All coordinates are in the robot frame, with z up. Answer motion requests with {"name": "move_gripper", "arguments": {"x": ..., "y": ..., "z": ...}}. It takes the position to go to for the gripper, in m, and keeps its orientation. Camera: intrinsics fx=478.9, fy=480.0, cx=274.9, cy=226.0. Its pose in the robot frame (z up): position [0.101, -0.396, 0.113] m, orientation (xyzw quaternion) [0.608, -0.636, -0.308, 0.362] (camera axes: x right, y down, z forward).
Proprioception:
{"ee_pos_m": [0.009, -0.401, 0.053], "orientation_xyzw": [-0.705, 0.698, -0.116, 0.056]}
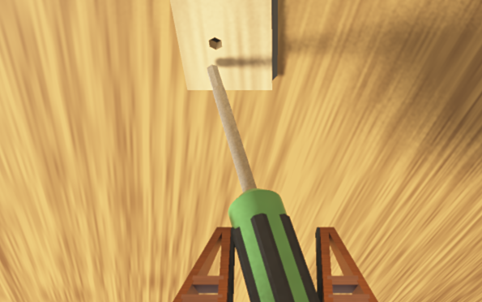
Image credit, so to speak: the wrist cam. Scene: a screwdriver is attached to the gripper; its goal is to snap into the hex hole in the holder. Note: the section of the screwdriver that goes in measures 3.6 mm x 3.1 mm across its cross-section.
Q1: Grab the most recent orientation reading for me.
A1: [-0.705, 0.698, -0.116, 0.056]
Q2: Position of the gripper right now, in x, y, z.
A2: [0.009, -0.401, 0.053]
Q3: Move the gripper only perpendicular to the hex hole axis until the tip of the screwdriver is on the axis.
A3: {"name": "move_gripper", "arguments": {"x": 0.016, "y": -0.402, "z": 0.053}}
